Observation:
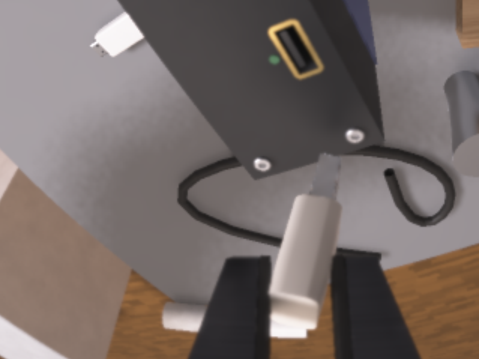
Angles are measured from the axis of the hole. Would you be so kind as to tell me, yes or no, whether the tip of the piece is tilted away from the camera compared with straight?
No
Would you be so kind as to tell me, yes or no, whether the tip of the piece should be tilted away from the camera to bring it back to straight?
Yes
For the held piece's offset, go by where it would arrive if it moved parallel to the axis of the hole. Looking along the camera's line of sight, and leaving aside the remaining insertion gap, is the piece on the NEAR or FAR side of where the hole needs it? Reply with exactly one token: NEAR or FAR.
FAR
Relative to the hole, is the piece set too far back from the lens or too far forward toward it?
Too far back from the lens, 22.1 mm.
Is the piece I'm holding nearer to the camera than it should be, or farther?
It's farther than it should be.
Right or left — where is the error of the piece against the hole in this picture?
Right
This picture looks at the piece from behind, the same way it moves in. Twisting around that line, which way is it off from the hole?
Clockwise.
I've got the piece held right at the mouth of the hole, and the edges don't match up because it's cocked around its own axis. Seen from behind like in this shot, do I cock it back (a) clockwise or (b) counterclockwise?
b
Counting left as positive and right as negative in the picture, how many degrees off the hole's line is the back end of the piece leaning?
10°
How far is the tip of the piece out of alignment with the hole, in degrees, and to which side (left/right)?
10 degrees, right
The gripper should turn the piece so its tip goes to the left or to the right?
So the tip goes to the left.
